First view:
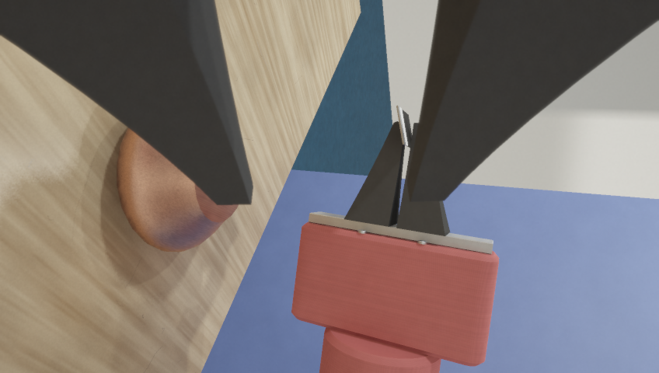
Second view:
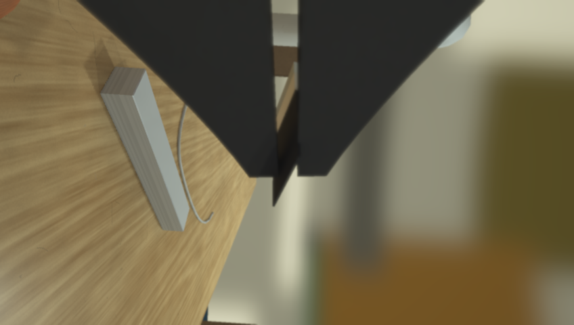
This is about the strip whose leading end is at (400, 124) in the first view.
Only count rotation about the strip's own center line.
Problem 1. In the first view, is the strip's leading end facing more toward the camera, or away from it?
toward

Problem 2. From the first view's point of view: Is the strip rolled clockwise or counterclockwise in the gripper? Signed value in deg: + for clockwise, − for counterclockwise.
-17

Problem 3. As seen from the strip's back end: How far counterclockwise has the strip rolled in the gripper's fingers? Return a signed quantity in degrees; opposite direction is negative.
-17

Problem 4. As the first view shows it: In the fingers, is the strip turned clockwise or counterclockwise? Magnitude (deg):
counterclockwise, 17°
